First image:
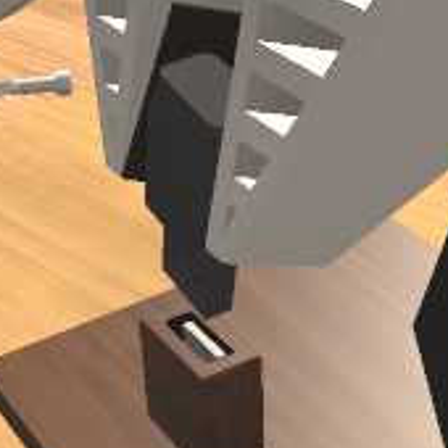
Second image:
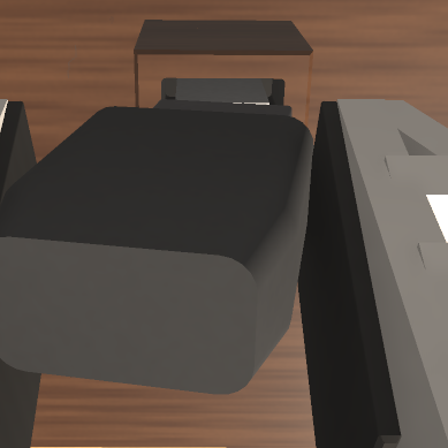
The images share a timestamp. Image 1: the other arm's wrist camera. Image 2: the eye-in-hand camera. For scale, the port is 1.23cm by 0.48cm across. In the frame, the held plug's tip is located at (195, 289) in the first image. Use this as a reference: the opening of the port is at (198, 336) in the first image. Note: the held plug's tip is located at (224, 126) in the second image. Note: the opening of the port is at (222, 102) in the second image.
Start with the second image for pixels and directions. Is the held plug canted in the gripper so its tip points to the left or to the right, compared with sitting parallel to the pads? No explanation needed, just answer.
right
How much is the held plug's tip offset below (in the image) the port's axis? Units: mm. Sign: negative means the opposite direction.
0.0
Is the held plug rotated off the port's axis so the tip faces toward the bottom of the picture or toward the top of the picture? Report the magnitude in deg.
0°
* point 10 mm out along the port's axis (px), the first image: (195, 280)
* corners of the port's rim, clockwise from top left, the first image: (162, 321), (190, 310), (235, 352), (206, 364)
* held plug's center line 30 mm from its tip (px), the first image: (211, 117)
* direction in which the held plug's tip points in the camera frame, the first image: [0.04, 0.67, 0.74]
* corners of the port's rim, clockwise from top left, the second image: (161, 77), (285, 78), (282, 126), (161, 125)
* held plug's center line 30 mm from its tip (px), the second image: (137, 279)
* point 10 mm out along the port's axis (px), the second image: (226, 131)
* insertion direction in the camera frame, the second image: [0.00, -0.46, 0.89]
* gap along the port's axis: 8.6 mm
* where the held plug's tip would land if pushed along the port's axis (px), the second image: (221, 102)
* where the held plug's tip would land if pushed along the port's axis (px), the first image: (198, 337)
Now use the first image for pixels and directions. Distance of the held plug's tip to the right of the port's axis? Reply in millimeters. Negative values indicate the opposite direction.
0.0
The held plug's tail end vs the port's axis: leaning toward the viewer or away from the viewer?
toward
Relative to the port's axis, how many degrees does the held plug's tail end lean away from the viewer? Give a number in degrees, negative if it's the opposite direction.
-10
